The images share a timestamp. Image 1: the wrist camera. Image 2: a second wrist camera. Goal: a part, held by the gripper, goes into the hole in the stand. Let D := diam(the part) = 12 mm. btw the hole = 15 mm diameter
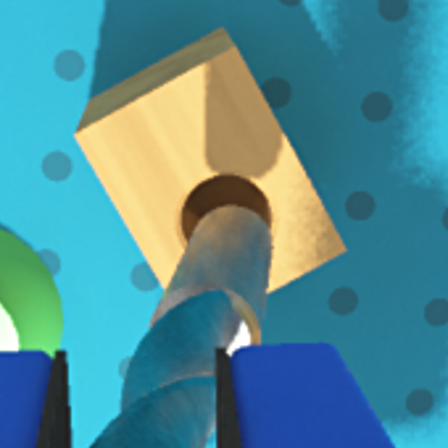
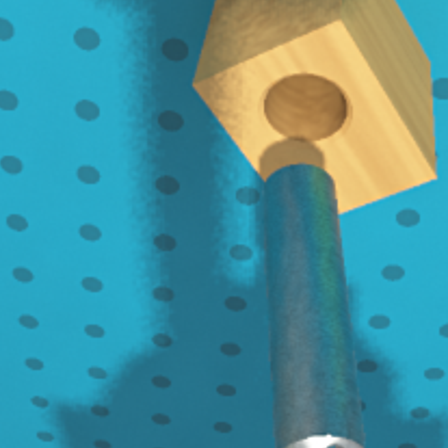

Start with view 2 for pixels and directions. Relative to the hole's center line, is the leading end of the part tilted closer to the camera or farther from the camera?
closer
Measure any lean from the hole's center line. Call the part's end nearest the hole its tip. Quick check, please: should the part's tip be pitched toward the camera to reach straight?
No
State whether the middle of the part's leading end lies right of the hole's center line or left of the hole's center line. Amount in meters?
0.000 m
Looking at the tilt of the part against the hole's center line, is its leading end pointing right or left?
left
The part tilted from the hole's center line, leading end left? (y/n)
yes
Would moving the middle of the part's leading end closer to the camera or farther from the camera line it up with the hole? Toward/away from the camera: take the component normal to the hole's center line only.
closer
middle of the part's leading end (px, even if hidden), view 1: [232, 244]
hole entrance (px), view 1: [226, 220]
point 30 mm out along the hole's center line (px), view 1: [238, 272]
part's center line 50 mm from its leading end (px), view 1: [204, 335]
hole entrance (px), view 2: [305, 112]
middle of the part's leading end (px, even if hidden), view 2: [298, 185]
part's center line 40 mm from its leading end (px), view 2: [315, 391]
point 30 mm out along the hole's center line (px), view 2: [292, 229]
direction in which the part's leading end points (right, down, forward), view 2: [-0.12, -0.75, 0.65]
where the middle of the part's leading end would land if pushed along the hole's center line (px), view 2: [306, 116]
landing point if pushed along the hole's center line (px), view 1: [226, 214]
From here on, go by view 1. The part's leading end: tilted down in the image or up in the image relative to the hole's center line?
down
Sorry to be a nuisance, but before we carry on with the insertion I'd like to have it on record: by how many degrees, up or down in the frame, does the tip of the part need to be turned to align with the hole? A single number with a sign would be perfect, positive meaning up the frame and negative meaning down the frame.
+3.7°
